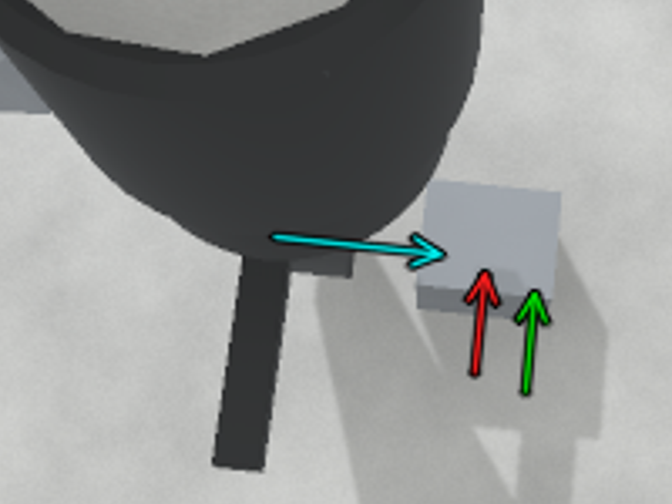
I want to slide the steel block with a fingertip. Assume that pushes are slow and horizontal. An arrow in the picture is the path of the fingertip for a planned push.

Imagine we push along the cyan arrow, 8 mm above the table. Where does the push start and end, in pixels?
From (274, 236) to (439, 254)

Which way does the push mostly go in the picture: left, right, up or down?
right

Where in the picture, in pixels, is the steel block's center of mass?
(487, 252)

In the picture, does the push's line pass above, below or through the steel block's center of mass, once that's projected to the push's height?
Through it

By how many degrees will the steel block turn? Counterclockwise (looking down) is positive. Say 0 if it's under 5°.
0
